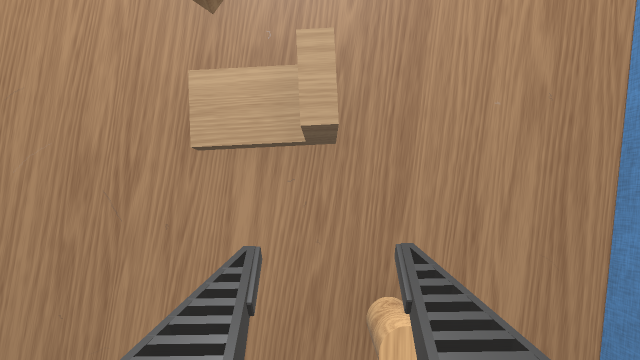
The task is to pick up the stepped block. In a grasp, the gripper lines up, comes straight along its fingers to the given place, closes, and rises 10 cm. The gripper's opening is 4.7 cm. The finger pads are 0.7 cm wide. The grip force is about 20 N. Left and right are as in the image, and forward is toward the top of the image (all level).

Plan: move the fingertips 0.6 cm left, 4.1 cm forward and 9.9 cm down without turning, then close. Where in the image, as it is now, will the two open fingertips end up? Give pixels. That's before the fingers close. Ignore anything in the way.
(277, 163) and (357, 161)

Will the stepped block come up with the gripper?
No

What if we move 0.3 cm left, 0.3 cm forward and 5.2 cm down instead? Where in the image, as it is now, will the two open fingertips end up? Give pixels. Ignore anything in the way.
(271, 232) and (370, 230)
